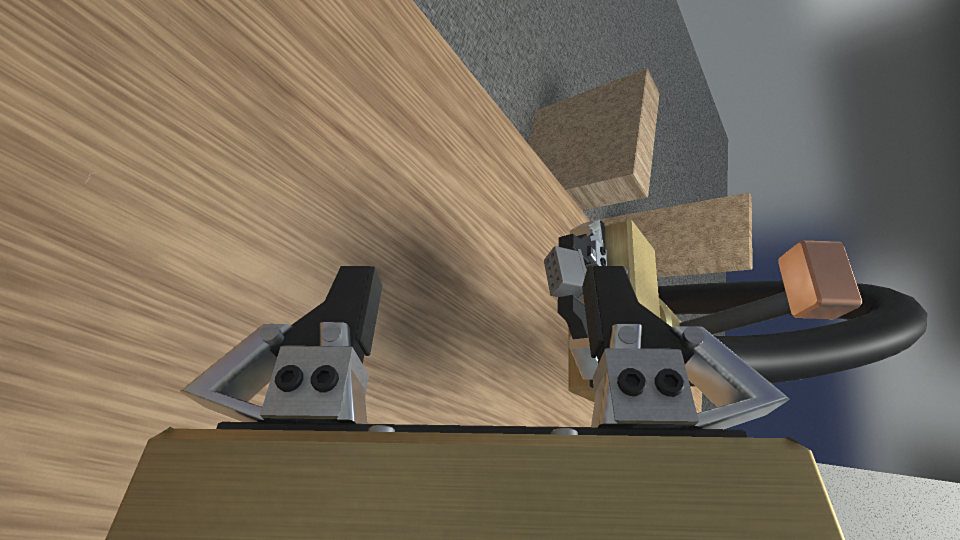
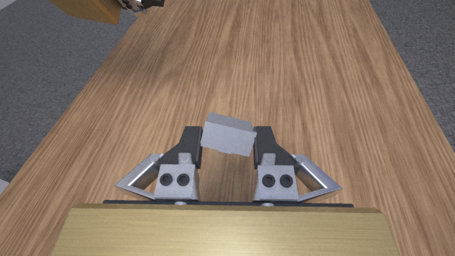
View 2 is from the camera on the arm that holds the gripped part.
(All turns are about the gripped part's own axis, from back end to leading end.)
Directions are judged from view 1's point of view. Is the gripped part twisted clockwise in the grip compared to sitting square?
no
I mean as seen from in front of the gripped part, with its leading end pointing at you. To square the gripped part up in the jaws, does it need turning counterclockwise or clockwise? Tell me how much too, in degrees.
15.4 degrees clockwise
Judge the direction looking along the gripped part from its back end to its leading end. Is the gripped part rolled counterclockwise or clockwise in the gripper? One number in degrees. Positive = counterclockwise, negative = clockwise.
-15.4
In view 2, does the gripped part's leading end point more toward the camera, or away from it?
away
